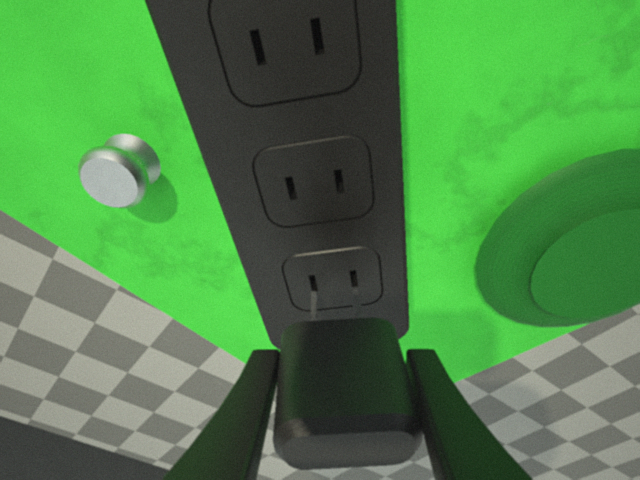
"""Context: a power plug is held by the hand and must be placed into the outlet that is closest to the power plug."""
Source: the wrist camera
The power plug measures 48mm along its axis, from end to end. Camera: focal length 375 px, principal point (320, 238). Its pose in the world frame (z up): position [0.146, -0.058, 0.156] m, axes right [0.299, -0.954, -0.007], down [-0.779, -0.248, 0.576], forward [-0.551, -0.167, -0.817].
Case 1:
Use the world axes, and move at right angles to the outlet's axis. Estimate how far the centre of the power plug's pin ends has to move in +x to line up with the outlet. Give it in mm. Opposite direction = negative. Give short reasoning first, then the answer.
Move right ≈ -0.2 mm, along [0.34, -0.94, 0.00]
Move away from the camera ≈ -3.4 mm, along [-0.94, -0.34, 0.00]
x: -0.2 × 0.34 + -3.4 × -0.94 = 3.1 mm
Final answer: +3.1

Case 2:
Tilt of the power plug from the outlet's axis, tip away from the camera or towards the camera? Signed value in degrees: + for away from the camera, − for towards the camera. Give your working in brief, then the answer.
If it were straight, the power plug would be seen about 44° from end-on
It's seen about 39° from end-on
Its back end leans 44 - 39 = 5° towards the camera, so its tip points away from the camera
Final answer: +5

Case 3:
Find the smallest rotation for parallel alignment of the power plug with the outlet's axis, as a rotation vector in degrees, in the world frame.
[0, -6, 0]

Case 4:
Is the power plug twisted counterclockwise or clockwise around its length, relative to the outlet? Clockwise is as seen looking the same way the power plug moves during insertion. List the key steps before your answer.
Across its tip, its midline runs from (311, 298) to (357, 296)
Matched to the outlet, that would run from (311, 301) to (357, 294)
So it's rolled about 7° clockwise
Final answer: Clockwise

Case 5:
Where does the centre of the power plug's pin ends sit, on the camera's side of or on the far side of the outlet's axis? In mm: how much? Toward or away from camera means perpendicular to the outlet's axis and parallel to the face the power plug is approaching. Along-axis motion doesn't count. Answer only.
Far side, 3.4 mm

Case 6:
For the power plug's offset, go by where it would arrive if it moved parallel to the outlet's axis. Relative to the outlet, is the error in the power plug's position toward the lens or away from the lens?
Away from the lens

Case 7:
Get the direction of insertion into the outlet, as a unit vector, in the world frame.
[0.00, 0.00, -1.00]

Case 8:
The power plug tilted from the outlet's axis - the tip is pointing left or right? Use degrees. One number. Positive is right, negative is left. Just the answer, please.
-2

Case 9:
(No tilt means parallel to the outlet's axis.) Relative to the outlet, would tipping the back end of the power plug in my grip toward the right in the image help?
No
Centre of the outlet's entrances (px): (333, 281)
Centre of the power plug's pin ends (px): (334, 297)
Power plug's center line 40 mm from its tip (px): (345, 415)
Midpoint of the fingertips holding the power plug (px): (342, 358)
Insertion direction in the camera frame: [0.01, -0.58, 0.82]
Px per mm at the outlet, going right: 3.2
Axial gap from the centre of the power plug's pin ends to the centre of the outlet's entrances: 3.9 mm
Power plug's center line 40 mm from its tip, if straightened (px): (339, 425)
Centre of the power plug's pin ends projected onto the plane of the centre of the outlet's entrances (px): (334, 289)
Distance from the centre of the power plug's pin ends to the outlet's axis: 3.4 mm
